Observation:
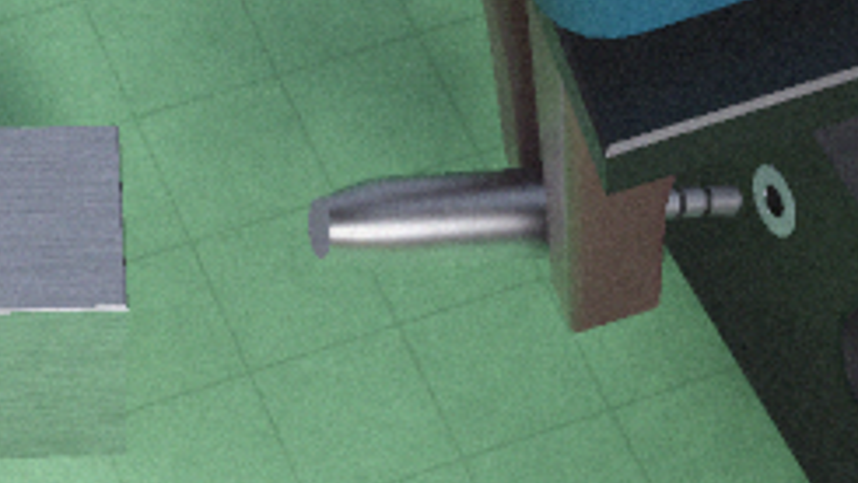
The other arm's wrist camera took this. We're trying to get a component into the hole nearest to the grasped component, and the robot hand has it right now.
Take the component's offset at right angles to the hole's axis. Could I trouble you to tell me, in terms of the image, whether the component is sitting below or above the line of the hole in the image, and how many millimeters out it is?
Above, 1.8 mm

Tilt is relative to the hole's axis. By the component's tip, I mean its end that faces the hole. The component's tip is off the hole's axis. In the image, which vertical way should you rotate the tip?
Up

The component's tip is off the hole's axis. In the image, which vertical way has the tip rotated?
Down

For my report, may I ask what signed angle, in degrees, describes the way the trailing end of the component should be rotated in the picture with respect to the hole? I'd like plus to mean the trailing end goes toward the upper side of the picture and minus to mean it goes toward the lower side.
-14.4°

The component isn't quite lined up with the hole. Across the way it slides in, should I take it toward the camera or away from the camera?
away

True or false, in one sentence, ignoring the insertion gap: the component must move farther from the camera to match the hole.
True, it must move farther from the camera.

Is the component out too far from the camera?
No

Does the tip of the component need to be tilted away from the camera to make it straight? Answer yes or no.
no
